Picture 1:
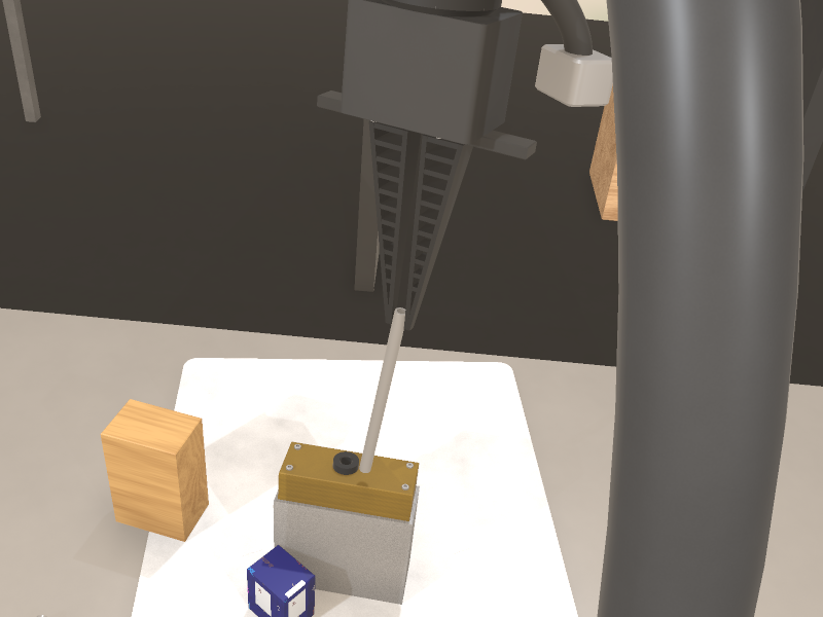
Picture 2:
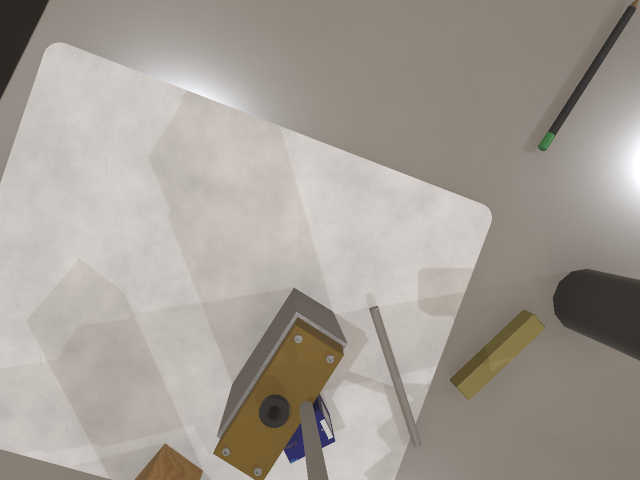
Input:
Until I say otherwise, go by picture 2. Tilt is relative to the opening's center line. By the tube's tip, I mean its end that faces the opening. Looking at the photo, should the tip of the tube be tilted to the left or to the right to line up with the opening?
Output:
To the right.
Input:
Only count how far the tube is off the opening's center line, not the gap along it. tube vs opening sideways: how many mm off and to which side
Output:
16 mm, right
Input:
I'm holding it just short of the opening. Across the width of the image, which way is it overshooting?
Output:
To the right.
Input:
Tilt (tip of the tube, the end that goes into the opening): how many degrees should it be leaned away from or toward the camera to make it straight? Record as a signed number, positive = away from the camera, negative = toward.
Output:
-5°
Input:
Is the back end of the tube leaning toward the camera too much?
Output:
Yes
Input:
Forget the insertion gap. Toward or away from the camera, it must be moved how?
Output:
Away from the camera
